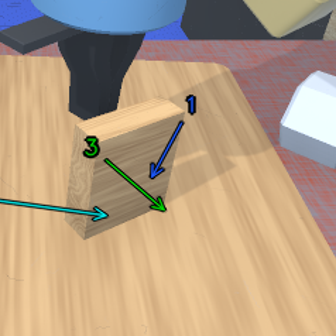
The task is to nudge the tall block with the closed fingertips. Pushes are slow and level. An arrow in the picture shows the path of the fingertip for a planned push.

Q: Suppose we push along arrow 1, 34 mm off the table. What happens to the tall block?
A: It slides, and turns clockwise by about 20° (seen from above).
